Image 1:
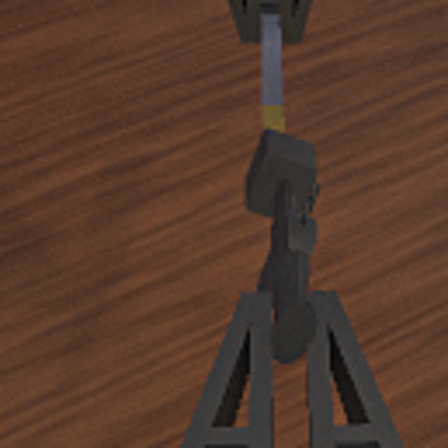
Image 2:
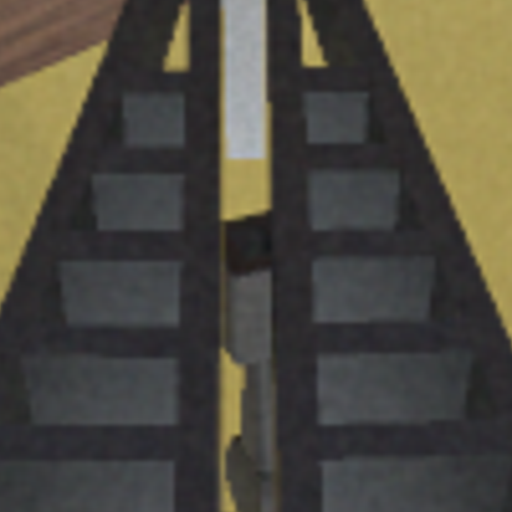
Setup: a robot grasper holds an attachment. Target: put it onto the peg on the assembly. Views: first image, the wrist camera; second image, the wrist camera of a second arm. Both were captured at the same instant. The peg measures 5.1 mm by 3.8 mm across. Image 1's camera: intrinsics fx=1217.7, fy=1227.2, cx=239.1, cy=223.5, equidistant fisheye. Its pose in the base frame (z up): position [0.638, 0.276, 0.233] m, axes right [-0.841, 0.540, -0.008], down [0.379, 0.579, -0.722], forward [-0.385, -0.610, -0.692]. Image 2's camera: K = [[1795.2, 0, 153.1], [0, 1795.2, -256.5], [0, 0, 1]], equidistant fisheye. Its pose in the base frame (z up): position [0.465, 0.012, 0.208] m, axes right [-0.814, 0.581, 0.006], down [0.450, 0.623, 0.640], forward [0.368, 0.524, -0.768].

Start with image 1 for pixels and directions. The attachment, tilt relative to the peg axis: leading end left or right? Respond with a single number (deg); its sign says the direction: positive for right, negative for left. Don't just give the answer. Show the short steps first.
Leading end at [279, 162]
50 mm back along its center line: [290, 299]
If it were straight, that would be at [284, 350]
The difference has a component of 6.9 px right
At about 7.53 px/mm, that's 6.9 / 7.53 = 0.9 mm
Its rear end leans asin(0.9 / 50) = 1° that way, so its leading end points left
So: -1

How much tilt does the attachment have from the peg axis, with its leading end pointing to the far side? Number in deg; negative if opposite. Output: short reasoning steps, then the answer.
If it were straight, the attachment would be seen about 30° from end-on
It's seen about 21° from end-on
Its rear end leans 30 - 21 = 9° to the near side, so its leading end points to the far side
So: +9

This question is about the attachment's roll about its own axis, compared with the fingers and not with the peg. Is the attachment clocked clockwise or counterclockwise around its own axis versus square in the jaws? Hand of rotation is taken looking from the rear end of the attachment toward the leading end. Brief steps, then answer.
Across its leading end, its midline runs from [254, 153] to [304, 170]
Square in the fingers, that would run from [252, 163] to [306, 161]
So it's rolled about 21° clockwise
So: Clockwise

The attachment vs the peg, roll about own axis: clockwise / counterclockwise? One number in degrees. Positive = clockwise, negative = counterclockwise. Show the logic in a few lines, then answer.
Across its leading end, its midline runs from [254, 153] to [304, 170]
Matched to the peg, that would run from [252, 163] to [306, 161]
So it's rolled about 22° clockwise
So: +22
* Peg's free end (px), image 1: [273, 118]
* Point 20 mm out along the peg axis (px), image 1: [274, 175]
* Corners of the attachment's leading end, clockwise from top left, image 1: [264, 126], [315, 143], [293, 197], [243, 180]
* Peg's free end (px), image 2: [245, 142]
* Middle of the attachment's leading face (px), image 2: [254, 241]
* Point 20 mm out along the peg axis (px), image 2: [246, 278]
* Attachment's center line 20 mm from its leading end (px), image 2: [258, 382]
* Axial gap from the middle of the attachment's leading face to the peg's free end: 14.8 mm
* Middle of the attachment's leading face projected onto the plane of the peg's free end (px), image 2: [253, 138]
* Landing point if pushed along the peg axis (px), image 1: [278, 120]
